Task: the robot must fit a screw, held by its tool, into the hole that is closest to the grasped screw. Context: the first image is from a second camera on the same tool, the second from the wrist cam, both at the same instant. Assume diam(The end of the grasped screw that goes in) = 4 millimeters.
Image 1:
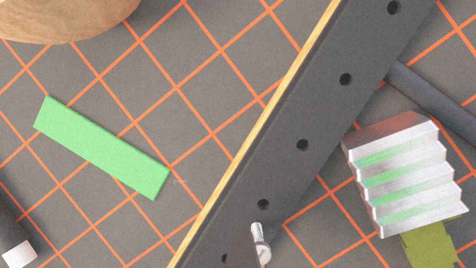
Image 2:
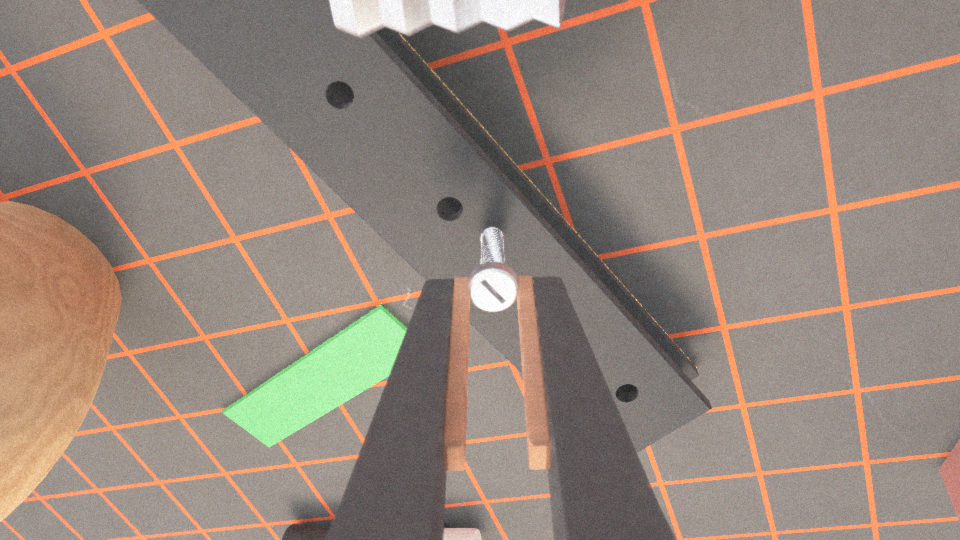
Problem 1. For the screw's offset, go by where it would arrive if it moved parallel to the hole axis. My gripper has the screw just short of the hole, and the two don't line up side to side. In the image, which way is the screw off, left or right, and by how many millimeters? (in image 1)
Left, 3.6 mm

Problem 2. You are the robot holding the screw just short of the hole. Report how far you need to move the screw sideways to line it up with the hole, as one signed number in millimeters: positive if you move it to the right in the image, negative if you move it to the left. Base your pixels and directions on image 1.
+3.6 mm

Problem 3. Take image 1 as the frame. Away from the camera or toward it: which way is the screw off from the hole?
away

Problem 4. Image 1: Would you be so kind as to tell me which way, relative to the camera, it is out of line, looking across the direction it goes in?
Away from the camera
